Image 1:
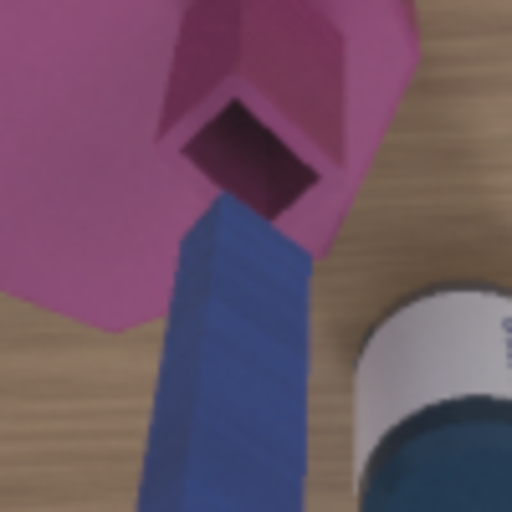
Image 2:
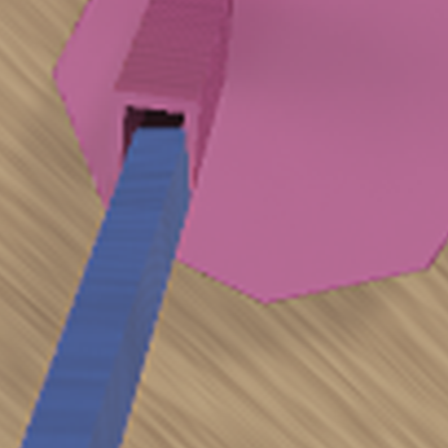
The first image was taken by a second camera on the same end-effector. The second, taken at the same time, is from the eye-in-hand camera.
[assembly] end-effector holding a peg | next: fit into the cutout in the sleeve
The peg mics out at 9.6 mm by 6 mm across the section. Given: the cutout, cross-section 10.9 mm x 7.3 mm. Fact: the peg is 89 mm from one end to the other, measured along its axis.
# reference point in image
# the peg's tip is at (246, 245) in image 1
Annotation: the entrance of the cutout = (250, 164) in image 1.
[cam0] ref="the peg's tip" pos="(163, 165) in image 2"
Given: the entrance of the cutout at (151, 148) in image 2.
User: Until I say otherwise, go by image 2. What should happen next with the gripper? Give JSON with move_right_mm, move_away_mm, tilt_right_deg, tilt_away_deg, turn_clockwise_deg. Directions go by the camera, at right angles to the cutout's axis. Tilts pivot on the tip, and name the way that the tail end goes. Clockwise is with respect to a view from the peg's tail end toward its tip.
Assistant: {"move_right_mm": -2.0, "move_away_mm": 3.2, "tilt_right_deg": 0, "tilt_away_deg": 0, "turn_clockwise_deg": 7}
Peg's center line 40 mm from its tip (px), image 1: (221, 497)
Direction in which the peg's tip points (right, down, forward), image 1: [0.01, -0.36, 0.93]
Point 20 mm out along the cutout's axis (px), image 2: (125, 225)
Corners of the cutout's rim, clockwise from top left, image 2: (124, 105), (184, 113), (177, 191), (119, 183)
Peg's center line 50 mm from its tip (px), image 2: (88, 399)
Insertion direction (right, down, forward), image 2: [0.04, -0.48, 0.87]
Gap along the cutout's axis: 9.0 mm
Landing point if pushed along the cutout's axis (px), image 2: (174, 132)
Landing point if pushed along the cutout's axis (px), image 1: (250, 202)
